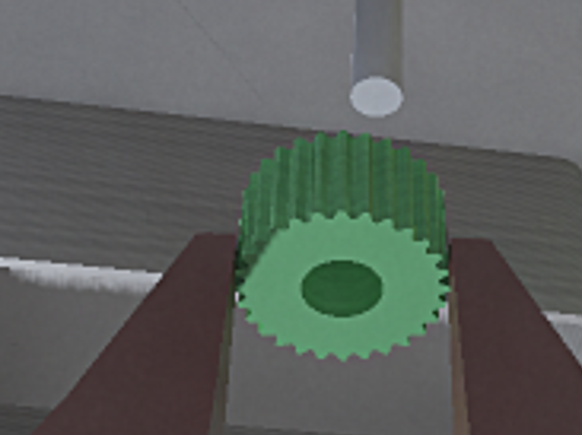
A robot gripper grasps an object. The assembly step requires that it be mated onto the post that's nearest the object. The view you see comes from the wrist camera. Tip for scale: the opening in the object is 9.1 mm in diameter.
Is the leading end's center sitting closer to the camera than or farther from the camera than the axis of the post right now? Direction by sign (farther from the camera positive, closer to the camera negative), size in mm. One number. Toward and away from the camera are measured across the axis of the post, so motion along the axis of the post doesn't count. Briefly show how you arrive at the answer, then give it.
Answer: Leading end at (343, 207), post at (376, 97)
Gap along the axis ≈ 21.3 mm
Pushed straight on, it lands at (348, 86)
Its miss has a component of 9.7 px closer to the camera
Scale that way ≈ 5.82 px/mm
Offset = 9.7 / 5.82 = 1.7 mm
Answer: -1.7
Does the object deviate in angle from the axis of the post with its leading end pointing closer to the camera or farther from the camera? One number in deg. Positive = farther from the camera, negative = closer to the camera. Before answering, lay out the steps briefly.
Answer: If it were straight, the object would be seen about 46° from end-on
It's seen about 43° from end-on
Its back end leans 46 - 43 = 3° closer to the camera, so its leading end points farther from the camera
Answer: 3
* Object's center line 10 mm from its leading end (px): (342, 269)
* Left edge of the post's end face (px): (350, 96)
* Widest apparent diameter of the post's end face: 52 px
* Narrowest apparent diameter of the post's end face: 38 px
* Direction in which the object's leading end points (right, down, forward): [-0.02, -0.63, 0.78]
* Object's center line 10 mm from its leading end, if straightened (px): (341, 272)
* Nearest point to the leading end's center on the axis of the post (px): (374, 217)
